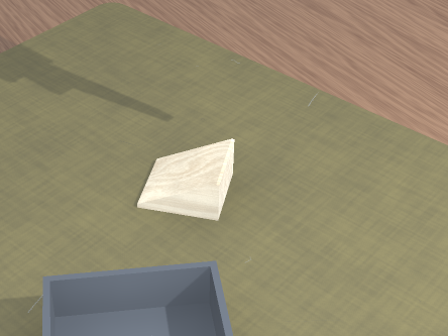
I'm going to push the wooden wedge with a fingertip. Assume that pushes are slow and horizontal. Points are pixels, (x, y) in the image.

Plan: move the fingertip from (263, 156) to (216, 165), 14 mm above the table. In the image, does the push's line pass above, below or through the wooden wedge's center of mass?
Above it

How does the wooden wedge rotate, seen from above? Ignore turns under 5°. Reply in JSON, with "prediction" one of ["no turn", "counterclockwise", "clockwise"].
{"prediction": "counterclockwise"}
